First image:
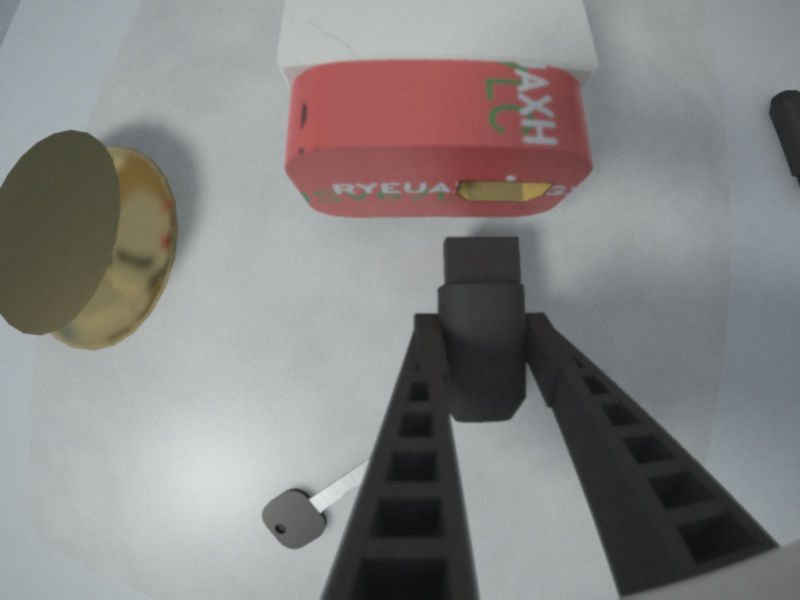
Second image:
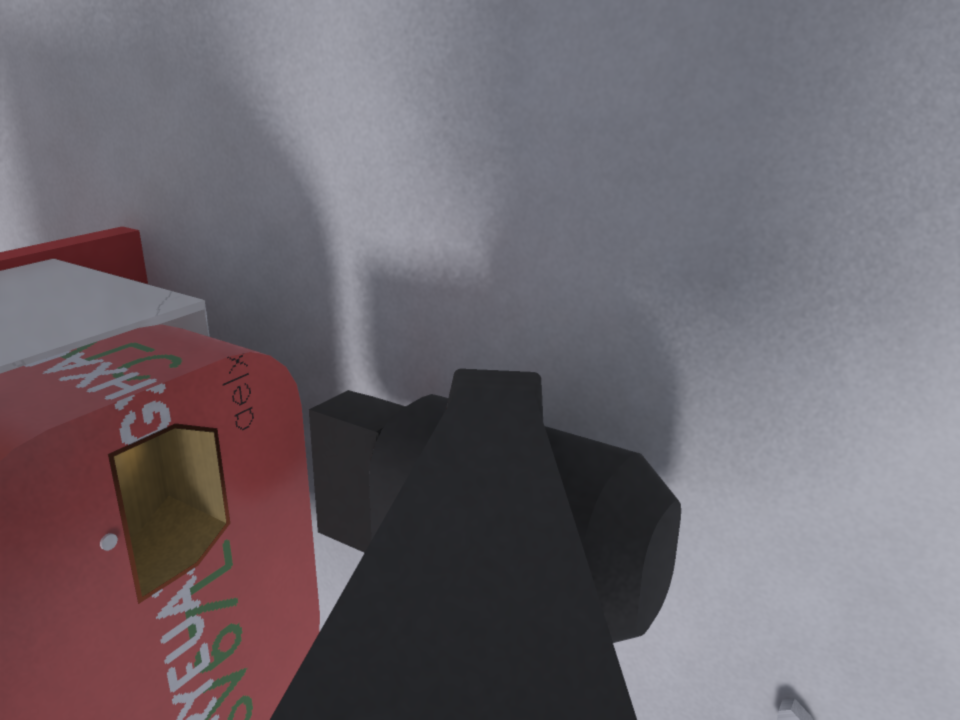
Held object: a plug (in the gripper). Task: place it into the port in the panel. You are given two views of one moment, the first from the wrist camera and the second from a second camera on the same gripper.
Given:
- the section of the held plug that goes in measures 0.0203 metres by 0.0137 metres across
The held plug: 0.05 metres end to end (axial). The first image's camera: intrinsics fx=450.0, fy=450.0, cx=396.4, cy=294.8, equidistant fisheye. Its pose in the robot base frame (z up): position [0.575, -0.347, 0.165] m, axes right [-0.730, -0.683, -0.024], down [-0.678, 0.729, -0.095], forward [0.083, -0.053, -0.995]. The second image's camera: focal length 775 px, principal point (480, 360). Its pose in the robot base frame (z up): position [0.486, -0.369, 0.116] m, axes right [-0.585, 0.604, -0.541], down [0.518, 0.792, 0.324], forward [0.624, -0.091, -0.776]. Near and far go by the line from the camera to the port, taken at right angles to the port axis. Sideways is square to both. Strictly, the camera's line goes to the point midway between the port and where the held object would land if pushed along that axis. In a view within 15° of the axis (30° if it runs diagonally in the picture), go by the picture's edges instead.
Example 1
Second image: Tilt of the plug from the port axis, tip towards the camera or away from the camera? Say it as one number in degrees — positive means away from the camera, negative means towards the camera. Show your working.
If it were straight, the plug would be seen about 53° from end-on
It's seen about 53° from end-on
Its back end leans 53 - 53 = 0°
So: 0

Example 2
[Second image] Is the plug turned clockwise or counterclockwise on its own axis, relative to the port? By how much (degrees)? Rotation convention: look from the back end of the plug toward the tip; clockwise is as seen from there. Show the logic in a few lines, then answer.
Across its tip, its midline runs from (340, 392) to (347, 511)
Matched to the port, that would run from (339, 393) to (348, 510)
So it's rolled about 1° clockwise
So: clockwise, 1 degree

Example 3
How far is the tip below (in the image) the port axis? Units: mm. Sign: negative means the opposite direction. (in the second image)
-15.0

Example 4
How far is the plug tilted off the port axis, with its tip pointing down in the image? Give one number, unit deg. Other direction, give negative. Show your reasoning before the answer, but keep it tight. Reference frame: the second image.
Tip at (344, 453)
50 mm back along its center line: (659, 567)
If it were straight, that would be at (658, 570)
The difference has a component of 3.1 px up in the image
At about 8.46 px/mm, that's 3.1 / 8.46 = 0.4 mm
Its back end leans asin(0.4 / 50) = 0° that way
So: 0

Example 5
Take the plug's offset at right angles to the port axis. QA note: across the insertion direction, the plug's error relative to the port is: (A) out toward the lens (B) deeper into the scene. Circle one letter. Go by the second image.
B

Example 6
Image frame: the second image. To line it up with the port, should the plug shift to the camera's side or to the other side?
the camera's side
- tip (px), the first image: (478, 241)
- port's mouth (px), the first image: (501, 192)
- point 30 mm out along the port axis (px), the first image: (507, 319)
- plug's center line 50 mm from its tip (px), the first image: (482, 418)
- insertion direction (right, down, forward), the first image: [0.00, -1.00, 0.10]
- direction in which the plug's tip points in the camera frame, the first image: [-0.01, -1.00, 0.10]
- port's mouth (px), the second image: (176, 503)
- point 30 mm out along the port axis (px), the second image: (351, 587)
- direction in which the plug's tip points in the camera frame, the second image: [-0.84, -0.21, 0.50]
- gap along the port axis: 6.8 mm
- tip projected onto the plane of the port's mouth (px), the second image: (311, 441)
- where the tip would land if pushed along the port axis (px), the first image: (477, 218)

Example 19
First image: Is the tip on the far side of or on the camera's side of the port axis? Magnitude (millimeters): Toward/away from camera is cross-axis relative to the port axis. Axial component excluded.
far side, 23.6 mm

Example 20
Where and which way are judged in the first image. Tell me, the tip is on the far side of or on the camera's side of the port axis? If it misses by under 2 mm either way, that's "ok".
far side
